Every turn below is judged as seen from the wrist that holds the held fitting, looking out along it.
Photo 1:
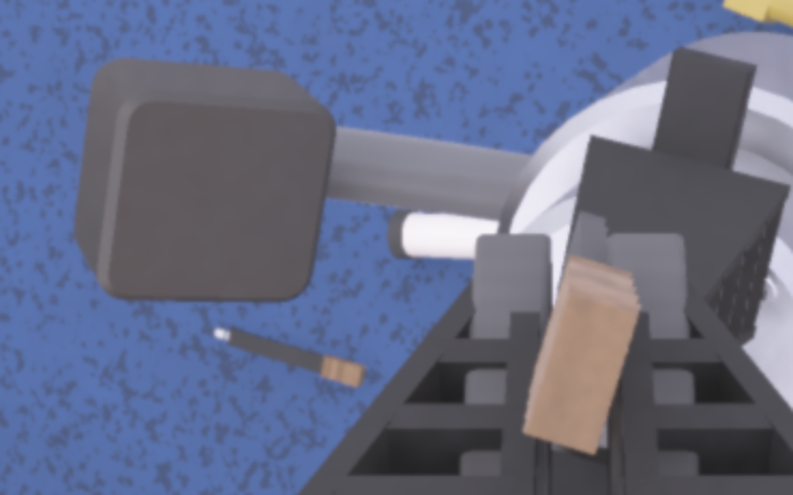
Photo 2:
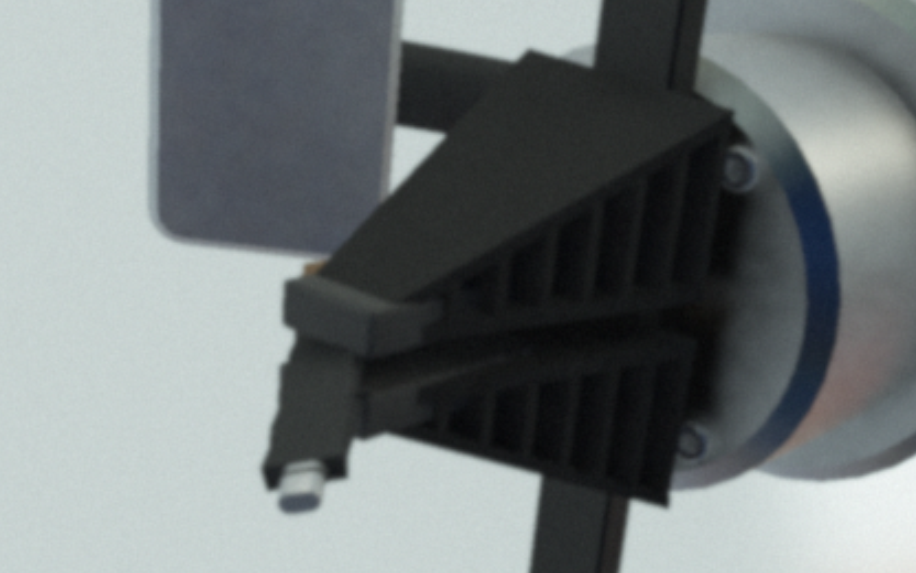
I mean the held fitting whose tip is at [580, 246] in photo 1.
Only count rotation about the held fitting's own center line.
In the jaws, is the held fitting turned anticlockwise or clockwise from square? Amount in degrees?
Clockwise, 17°
